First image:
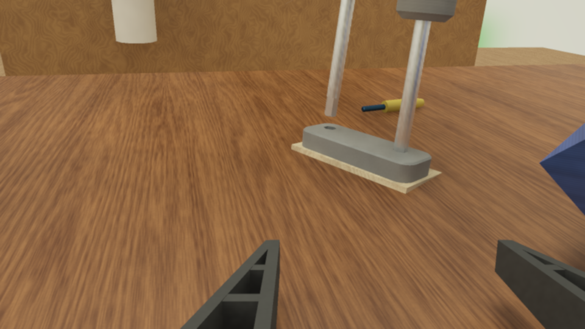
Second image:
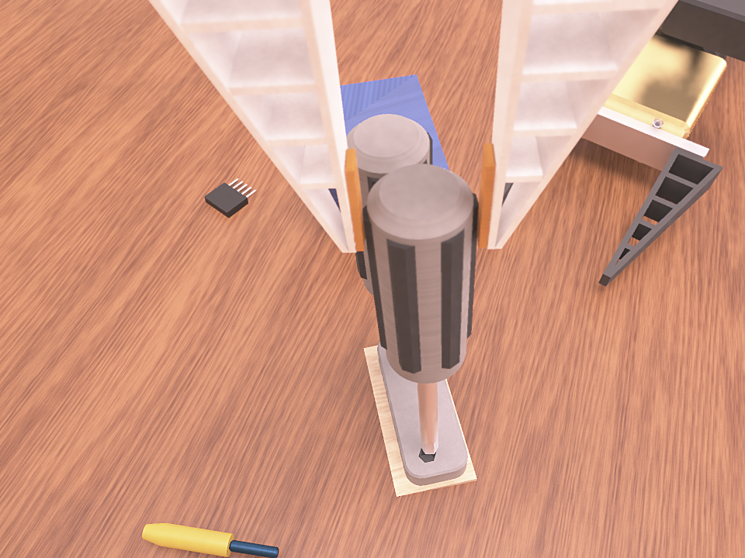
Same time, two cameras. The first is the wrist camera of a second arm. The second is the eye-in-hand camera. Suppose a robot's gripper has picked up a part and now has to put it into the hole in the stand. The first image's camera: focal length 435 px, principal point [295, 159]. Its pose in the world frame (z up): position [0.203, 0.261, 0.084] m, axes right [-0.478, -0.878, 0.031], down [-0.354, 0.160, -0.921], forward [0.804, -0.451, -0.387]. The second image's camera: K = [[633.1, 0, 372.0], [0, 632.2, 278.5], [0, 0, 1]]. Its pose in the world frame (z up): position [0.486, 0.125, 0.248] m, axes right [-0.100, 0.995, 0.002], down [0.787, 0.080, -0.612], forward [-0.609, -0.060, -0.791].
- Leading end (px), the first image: [330, 115]
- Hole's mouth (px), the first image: [330, 127]
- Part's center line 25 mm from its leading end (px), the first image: [337, 67]
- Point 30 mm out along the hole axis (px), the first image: [336, 71]
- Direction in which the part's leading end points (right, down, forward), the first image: [-0.12, 0.92, 0.36]
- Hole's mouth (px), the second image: [427, 454]
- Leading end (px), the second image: [429, 447]
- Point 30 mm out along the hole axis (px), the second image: [426, 422]
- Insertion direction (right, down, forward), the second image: [0.08, 0.60, 0.80]
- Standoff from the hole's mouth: 7.0 mm
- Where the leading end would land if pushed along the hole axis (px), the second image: [429, 454]
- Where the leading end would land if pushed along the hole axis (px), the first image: [328, 127]
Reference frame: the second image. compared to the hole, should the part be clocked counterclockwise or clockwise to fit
counterclockwise
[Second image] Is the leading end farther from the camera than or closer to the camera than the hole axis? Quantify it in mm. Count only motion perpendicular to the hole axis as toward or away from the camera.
0.0 mm
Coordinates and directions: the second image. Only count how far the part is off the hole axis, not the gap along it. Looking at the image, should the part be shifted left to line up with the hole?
Yes
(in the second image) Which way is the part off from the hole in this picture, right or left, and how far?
Right, 0.9 mm
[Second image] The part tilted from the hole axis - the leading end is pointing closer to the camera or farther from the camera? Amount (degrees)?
3° closer
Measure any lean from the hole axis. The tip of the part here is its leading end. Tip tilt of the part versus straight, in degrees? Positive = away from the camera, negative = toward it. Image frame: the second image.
-3°
